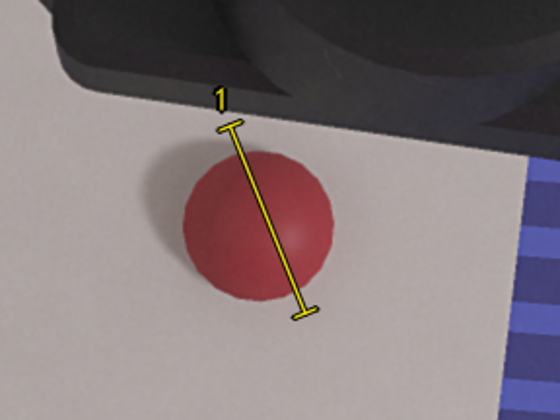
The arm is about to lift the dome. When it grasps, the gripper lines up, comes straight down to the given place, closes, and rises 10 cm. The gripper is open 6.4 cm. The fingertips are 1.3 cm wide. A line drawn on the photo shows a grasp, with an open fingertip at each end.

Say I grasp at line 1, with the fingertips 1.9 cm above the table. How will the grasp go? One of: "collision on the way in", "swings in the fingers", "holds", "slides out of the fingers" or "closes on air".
slides out of the fingers
